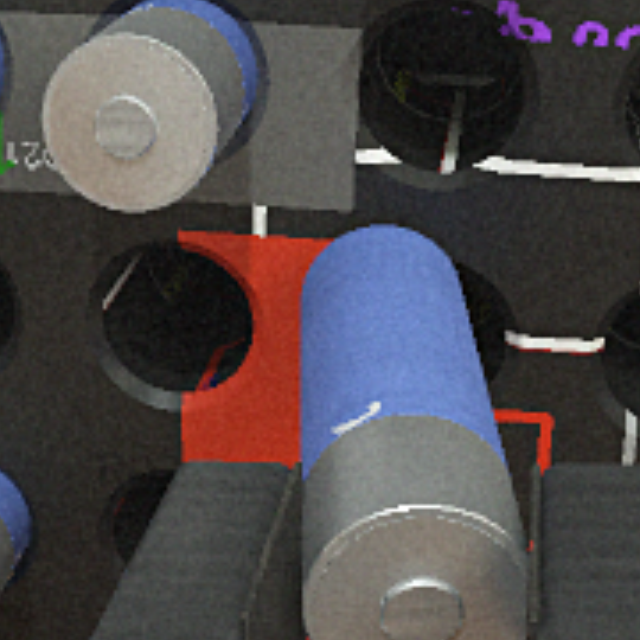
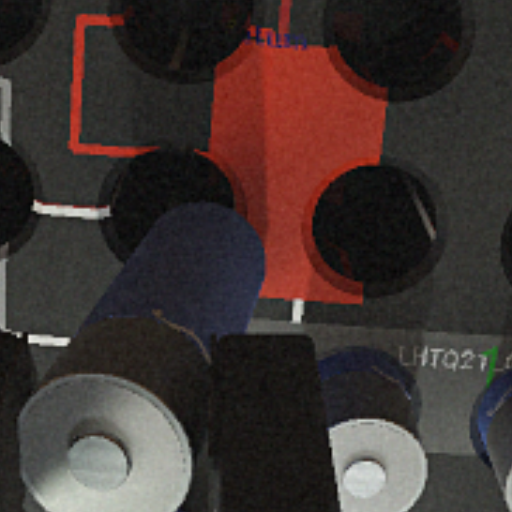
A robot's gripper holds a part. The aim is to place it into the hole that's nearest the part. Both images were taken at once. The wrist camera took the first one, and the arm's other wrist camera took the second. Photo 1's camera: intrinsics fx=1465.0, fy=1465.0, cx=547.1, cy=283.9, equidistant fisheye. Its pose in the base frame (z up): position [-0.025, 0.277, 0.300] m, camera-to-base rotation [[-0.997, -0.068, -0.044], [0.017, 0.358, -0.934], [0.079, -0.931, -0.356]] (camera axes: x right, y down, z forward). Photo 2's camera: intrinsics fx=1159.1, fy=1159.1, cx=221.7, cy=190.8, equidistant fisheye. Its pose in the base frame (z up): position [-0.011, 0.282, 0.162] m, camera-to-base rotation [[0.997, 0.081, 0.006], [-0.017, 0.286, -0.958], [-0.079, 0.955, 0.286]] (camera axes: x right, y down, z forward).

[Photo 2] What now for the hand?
Tilt the part's back end 8° right, pivoting on its tip. Shift the part 6.5 mm left and 6.9 mm closer to the camera. Then slide it straight in.
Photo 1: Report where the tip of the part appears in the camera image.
(381, 300)
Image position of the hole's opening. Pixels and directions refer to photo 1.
(426, 345)
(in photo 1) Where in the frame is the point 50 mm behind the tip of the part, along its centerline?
(405, 494)
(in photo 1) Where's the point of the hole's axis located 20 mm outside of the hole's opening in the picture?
(416, 410)
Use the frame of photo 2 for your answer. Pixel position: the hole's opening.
(172, 211)
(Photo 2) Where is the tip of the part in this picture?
(204, 261)
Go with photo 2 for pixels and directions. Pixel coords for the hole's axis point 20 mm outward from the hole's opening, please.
(164, 251)
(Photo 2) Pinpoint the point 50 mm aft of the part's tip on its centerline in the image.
(139, 385)
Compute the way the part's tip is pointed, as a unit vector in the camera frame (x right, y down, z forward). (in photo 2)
[0.15, -0.26, 0.95]
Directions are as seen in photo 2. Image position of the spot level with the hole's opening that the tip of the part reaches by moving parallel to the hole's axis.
(204, 255)
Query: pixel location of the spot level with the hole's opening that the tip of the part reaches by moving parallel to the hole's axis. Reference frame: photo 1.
(383, 291)
